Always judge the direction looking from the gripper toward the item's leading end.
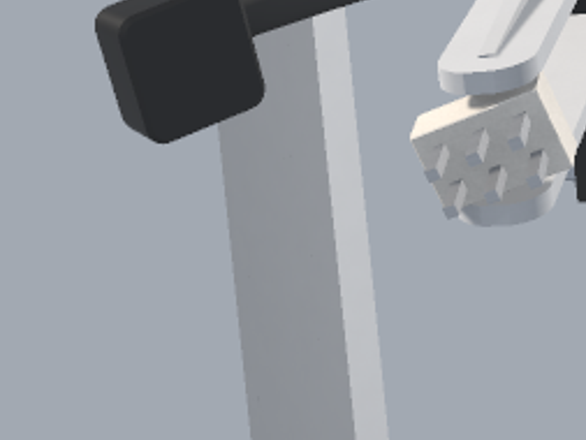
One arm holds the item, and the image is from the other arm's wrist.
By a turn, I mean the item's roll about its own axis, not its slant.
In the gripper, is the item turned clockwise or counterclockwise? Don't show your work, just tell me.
clockwise
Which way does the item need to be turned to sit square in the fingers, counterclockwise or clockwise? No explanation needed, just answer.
counterclockwise
